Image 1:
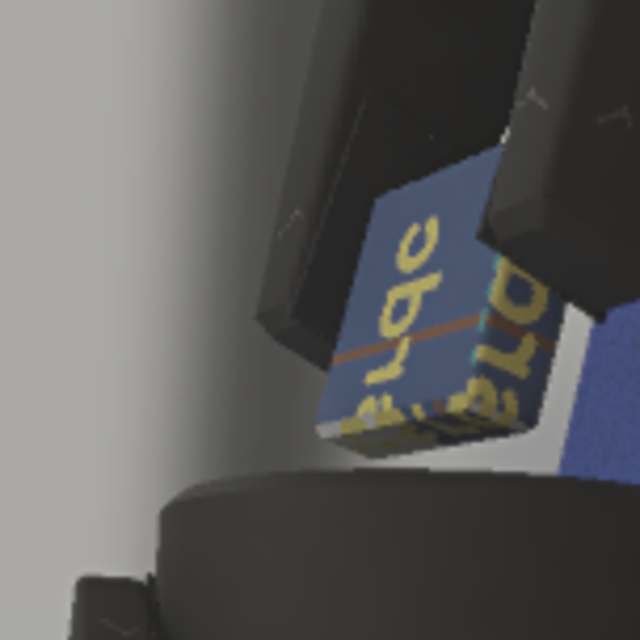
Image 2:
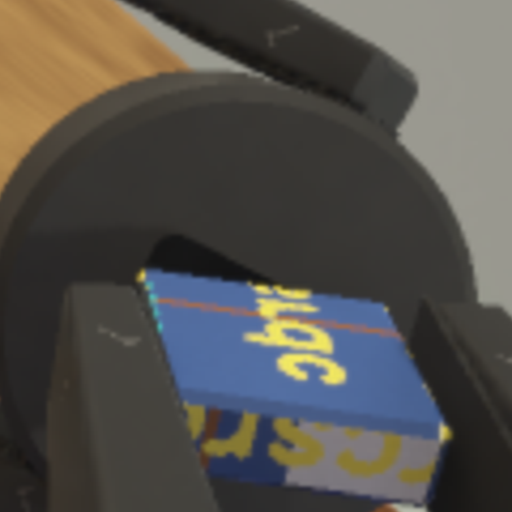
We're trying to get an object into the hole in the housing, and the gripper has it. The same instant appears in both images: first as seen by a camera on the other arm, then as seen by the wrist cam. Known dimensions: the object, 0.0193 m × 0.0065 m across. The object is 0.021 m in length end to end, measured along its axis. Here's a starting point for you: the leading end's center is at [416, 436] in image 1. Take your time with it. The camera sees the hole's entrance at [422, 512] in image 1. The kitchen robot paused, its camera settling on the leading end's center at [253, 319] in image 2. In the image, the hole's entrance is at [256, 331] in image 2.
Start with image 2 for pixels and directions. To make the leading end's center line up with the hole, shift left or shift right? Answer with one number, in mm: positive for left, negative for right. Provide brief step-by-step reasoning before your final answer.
Leading end at [253, 319], hole at [256, 331]
Gap along the axis ≈ 5.2 mm
Pushed straight in, it lands at [240, 305]
Its miss has a component of 17.2 px left
Scale that way ≈ 12.29 px/mm
Offset = 17.2 / 12.29 = 1.4 mm
So: -1.4
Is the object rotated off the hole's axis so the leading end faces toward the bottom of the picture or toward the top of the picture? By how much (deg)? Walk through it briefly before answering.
Leading end at [253, 319]
20 mm back along its center line: [298, 447]
If it were straight, that would be at [317, 384]
The difference has a component of 65.0 px toward the bottom of the picture
At about 14.39 px/mm, that's 65.0 / 14.39 = 4.5 mm
Its rear end leans asin(4.5 / 20) = 13° that way, so its leading end points toward the top of the picture
So: 13° up
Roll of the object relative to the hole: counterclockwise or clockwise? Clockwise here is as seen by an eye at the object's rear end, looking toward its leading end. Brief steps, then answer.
Across its leading end, its midline runs from [141, 303] to [366, 335]
Matched to the hole, that would run from [154, 271] to [351, 366]
So it's rolled about 19° counterclockwise
So: counterclockwise
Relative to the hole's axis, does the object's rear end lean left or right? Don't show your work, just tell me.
left
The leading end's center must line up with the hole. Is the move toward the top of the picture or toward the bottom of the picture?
down
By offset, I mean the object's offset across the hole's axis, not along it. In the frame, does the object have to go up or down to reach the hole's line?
It has to go down in the frame.
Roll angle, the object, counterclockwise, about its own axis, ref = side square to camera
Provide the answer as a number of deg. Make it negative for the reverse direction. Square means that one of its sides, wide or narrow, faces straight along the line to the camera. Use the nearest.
-29
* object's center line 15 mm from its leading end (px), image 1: [465, 247]
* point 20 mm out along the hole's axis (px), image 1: [432, 247]
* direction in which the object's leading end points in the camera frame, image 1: [-0.28, 0.94, -0.17]
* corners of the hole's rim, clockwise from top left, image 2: [165, 225], [399, 343], [346, 435], [114, 319]
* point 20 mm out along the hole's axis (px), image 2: [317, 396]
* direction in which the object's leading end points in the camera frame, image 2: [0.09, -0.37, 0.92]
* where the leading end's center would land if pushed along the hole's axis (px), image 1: [413, 507]
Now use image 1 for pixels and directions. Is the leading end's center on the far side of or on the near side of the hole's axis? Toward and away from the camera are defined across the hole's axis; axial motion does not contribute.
near side
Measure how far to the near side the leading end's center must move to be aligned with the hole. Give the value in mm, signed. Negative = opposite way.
-2.5
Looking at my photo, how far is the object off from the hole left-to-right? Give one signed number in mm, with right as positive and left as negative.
-0.6 mm
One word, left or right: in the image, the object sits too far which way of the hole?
left
